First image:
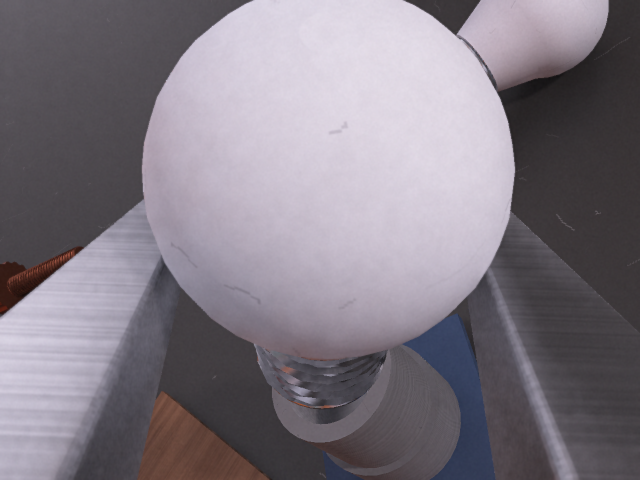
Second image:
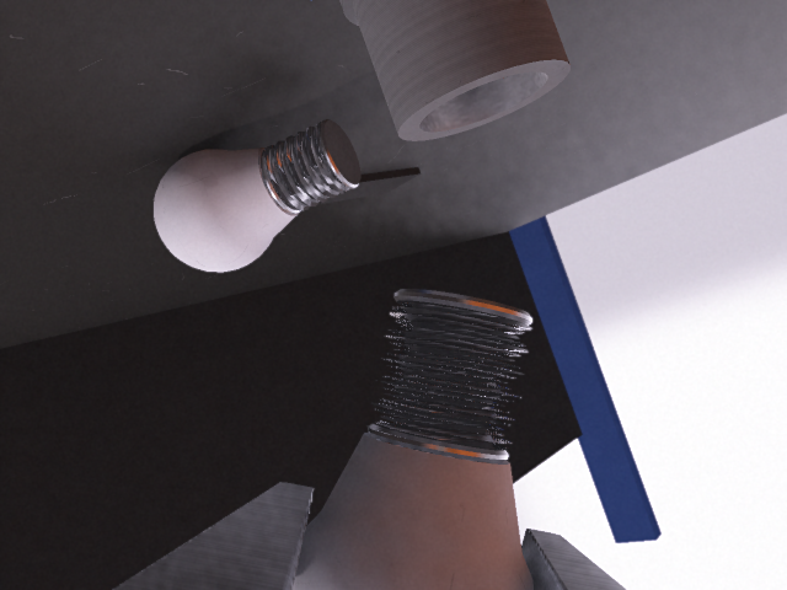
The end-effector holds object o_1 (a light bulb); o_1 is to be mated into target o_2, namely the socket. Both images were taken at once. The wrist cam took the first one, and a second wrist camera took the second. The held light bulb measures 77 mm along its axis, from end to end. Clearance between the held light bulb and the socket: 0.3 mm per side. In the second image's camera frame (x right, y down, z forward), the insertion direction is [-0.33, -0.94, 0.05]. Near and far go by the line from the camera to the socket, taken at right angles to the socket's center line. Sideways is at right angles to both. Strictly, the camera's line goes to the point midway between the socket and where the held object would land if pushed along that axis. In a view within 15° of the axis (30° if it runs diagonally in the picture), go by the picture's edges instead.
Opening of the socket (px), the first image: (328, 373)
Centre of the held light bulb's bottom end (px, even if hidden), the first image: (321, 348)
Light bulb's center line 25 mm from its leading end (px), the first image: (323, 288)
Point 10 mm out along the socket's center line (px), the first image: (309, 359)
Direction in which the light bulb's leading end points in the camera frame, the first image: [-0.01, 0.54, 0.84]
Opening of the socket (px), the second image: (483, 103)
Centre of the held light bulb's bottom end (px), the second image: (463, 303)
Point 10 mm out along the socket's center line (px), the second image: (500, 150)
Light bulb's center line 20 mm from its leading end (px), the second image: (442, 413)
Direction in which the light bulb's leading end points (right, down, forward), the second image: [0.19, -0.98, 0.10]
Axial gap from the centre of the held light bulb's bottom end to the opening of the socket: 36 mm
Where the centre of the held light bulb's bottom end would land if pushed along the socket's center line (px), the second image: (396, 116)
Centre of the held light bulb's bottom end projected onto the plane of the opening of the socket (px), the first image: (396, 404)
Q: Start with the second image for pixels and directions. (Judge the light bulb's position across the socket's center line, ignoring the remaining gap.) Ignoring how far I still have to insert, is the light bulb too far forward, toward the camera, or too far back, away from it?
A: It's too far forward.
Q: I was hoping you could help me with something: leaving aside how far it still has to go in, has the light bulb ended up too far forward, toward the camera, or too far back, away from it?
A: forward
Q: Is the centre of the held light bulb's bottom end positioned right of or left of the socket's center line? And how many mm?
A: 16 mm left
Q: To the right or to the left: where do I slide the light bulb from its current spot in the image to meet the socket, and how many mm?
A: To the right, 16 mm
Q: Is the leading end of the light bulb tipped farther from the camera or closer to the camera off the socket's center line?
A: Farther
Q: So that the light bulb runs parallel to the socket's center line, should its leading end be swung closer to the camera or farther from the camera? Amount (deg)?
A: 8° closer
